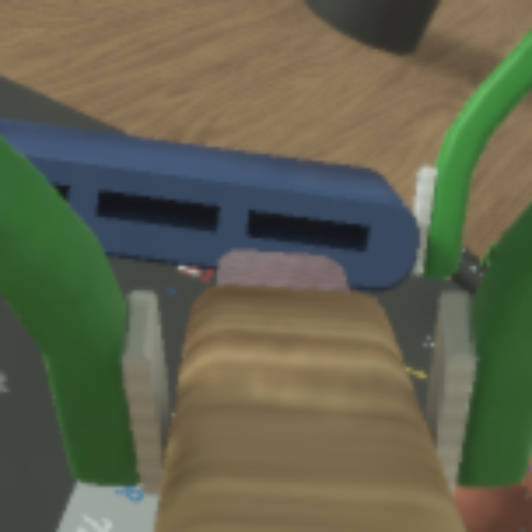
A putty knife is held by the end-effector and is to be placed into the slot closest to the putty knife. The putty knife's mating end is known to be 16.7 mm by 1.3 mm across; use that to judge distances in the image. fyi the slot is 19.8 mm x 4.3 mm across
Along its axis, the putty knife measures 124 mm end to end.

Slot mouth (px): [308, 231]
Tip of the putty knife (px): [279, 254]
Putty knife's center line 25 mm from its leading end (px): [283, 301]
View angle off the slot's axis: 8 degrees
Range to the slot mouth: 20.8 cm
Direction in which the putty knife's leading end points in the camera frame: [0.00, -0.35, 0.93]

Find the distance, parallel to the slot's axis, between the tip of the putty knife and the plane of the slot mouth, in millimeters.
Can't tell exactly when looking along the axis: probably 21 to 43 mm. A side view would help.
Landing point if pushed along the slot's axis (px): [280, 227]

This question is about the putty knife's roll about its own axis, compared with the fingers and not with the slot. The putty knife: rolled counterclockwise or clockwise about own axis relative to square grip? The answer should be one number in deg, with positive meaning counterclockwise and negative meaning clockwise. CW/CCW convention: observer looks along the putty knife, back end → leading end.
-5

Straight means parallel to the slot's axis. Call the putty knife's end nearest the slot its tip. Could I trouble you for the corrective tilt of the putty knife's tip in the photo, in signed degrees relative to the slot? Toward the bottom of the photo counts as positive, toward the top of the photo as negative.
+4°

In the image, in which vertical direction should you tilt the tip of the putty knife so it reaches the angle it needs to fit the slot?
Down

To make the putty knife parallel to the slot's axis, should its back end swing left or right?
Left

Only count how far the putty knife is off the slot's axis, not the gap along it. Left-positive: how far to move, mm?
-4.5 mm

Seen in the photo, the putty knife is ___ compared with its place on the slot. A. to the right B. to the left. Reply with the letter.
B

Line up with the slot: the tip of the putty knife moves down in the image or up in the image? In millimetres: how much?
0.6 mm down

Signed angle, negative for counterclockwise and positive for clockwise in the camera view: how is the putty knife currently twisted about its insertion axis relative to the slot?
-3°

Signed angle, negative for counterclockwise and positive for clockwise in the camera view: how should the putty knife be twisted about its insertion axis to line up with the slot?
3°
